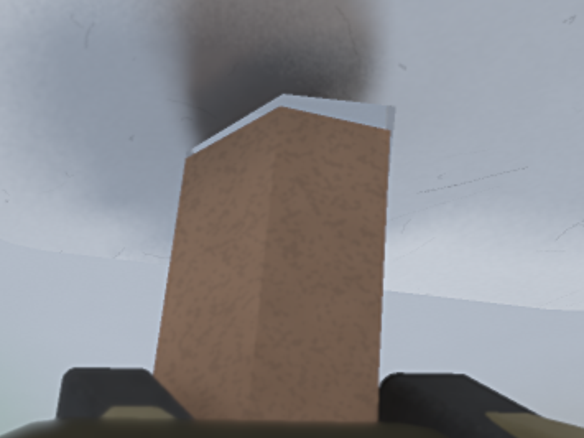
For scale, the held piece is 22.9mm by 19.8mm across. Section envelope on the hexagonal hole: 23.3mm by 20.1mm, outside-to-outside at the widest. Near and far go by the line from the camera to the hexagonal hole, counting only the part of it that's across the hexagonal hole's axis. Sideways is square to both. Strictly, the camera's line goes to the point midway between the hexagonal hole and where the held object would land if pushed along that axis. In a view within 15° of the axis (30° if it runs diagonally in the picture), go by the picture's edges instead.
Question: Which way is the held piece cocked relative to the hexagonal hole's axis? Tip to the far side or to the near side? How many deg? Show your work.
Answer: Tip at (284, 173)
30 mm back along its center line: (262, 398)
If it were straight, that would be at (299, 409)
The difference has a component of 11.3 px to the near side
At about 3.88 px/mm, that's 11.3 / 3.88 = 2.9 mm
Its back end leans asin(2.9 / 30) = 6° that way, so its tip points to the far side
Answer: Far side, 6°

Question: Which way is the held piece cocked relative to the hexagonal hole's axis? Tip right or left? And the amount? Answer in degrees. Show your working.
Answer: Tip at (284, 173)
30 mm back along its center line: (262, 398)
If it were straight, that would be at (299, 409)
The difference has a component of 35.7 px left
At about 10.95 px/mm, that's 35.7 / 10.95 = 3.3 mm
Its back end leans asin(3.3 / 30) = 6° that way, so its tip points right
Answer: Right, 6°

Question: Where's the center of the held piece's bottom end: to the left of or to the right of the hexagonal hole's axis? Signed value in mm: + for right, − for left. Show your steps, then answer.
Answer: Tip at (284, 173), hexagonal hole at (286, 164)
Gap along the axis ≈ 4.8 mm
Pushed straight in, it lands at (282, 139)
Its miss has a component of 2.7 px left
Scale that way ≈ 9.73 px/mm
Offset = 2.7 / 9.73 = 0.3 mm
Answer: -0.3

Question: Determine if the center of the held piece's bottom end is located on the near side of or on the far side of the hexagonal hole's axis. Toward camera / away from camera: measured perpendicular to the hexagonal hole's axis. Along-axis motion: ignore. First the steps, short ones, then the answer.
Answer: Tip at (284, 173), hexagonal hole at (286, 164)
Gap along the axis ≈ 4.8 mm
Pushed straight in, it lands at (282, 139)
Its miss has a component of 24.8 px to the near side
Scale that way ≈ 5.34 px/mm
Offset = 24.8 / 5.34 = 4.6 mm
Answer: Near side

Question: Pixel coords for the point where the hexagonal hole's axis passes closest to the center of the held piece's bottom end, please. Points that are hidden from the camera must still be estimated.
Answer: (289, 196)

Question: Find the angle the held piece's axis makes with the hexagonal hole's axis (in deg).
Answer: 8°
